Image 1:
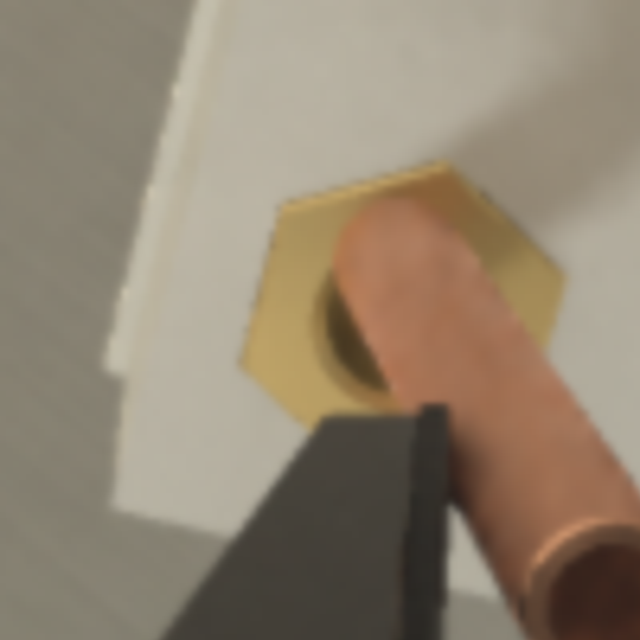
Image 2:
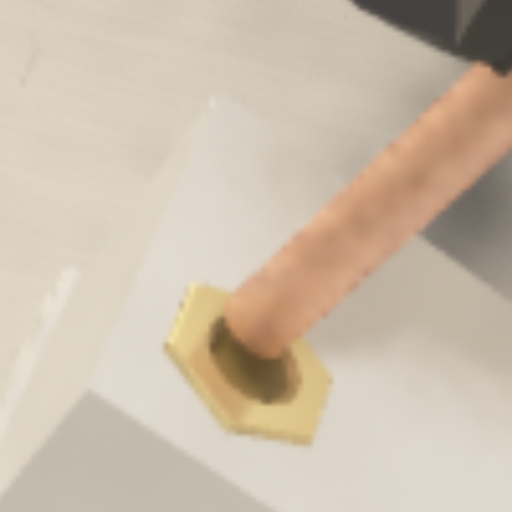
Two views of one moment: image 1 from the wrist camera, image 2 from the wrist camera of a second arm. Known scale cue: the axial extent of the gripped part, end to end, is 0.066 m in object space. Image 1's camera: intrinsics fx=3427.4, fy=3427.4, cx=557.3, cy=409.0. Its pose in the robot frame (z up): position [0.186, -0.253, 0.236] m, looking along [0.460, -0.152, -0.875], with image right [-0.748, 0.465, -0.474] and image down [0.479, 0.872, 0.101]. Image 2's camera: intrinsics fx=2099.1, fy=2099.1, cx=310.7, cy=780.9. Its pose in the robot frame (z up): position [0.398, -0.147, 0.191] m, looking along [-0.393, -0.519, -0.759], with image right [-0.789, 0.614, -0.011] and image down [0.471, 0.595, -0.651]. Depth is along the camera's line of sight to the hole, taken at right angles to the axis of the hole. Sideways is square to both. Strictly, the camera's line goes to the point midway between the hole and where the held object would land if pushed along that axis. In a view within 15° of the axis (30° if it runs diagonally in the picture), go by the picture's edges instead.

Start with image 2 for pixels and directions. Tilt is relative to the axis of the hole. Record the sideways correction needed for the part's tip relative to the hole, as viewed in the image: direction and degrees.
Right, 5°
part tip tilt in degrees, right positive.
-5
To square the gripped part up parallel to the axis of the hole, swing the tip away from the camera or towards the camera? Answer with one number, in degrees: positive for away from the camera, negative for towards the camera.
3
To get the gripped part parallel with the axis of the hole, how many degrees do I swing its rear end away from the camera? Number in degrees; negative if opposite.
-3
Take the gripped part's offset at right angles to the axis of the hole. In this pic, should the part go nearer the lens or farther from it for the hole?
Nearer
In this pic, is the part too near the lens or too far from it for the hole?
Too far
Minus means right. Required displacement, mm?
-2 mm
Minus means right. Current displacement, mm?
2 mm
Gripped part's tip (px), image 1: [398, 261]
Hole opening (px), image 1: [404, 324]
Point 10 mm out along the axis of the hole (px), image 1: [411, 367]
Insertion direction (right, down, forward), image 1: [-0.09, -0.29, 0.95]
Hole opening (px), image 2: [254, 359]
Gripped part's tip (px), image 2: [254, 325]
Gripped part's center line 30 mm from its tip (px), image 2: [439, 156]
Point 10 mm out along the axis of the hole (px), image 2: [305, 303]
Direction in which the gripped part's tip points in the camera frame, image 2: [-0.63, 0.42, 0.65]
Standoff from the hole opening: 1 mm
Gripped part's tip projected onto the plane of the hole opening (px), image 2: [252, 329]
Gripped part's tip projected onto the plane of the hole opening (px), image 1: [398, 259]
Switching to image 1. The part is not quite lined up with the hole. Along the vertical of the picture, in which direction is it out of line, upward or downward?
Upward
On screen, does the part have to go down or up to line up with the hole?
Down
